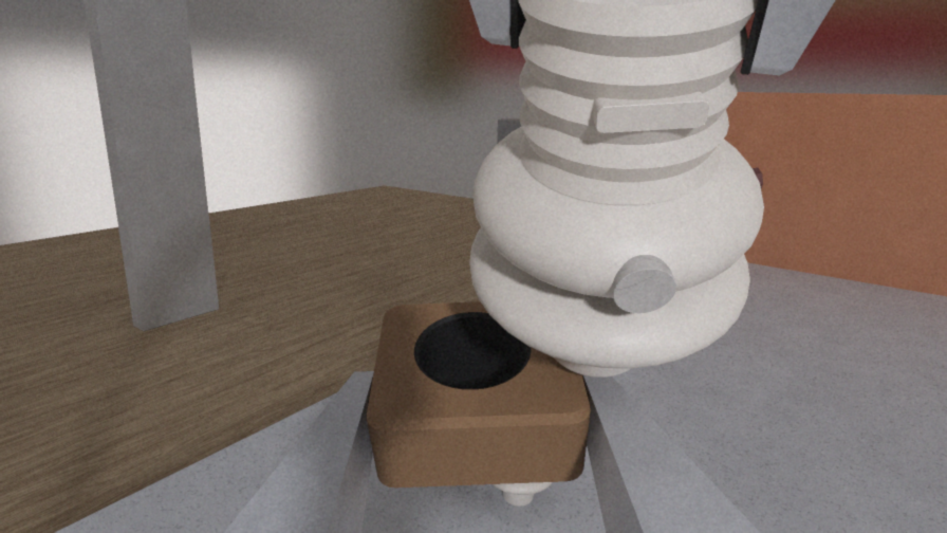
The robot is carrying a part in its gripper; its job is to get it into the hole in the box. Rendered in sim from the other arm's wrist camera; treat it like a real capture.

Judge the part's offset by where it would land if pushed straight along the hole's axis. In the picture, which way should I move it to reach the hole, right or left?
left
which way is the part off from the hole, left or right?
right
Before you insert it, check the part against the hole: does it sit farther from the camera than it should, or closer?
Closer
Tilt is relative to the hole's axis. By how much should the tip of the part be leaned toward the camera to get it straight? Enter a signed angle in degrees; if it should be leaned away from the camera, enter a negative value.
8.6°
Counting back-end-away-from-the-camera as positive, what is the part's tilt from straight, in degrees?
-8.6 degrees
